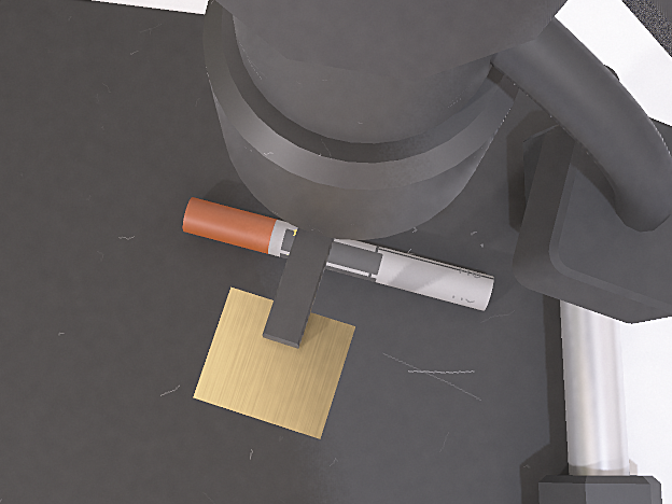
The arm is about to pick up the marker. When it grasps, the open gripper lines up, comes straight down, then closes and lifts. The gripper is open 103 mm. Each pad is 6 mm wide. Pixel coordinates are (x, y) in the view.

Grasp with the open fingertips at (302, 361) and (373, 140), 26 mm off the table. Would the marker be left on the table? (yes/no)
yes
